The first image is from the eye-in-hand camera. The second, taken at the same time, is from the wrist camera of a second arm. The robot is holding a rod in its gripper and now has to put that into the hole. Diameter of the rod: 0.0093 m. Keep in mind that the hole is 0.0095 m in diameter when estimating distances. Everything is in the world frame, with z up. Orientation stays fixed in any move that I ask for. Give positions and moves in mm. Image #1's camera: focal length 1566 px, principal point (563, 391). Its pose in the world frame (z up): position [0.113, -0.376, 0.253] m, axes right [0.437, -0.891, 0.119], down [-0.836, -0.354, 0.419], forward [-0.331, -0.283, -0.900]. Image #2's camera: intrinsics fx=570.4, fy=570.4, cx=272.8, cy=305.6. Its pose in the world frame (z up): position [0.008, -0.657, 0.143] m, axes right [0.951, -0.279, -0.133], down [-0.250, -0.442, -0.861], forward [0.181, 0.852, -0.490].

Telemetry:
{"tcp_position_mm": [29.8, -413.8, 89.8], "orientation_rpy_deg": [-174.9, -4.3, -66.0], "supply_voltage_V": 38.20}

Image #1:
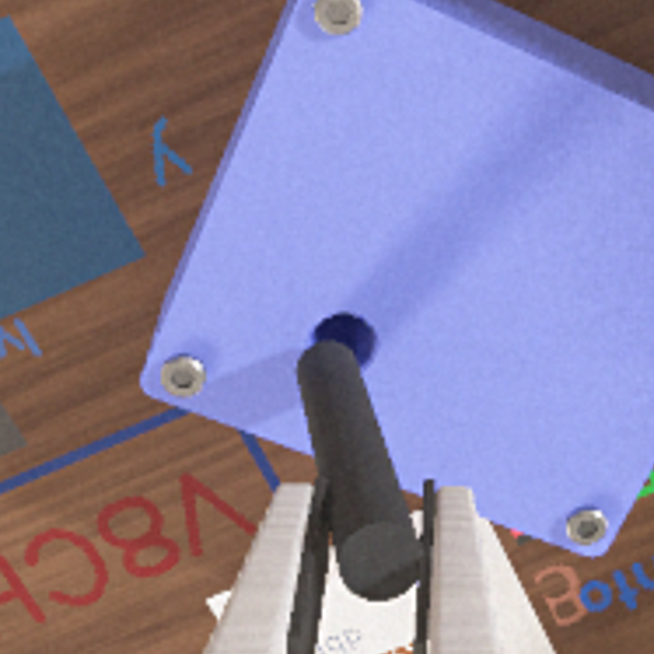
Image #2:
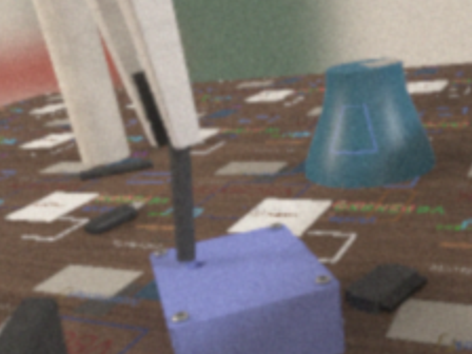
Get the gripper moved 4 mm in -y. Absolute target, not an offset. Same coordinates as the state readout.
[29.8, -417.8, 89.8]
